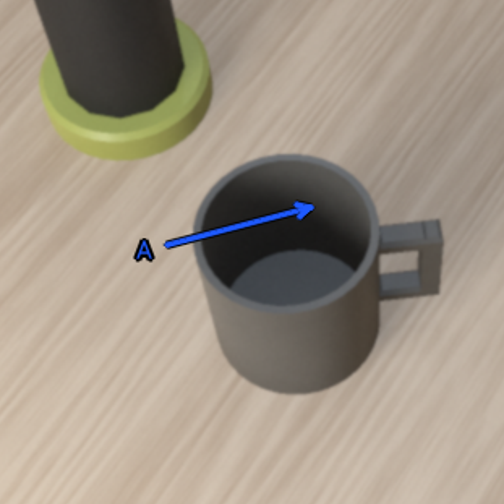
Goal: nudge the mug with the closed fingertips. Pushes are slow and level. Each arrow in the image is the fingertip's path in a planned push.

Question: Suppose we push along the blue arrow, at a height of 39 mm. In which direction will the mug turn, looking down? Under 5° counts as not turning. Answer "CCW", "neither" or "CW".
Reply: CW
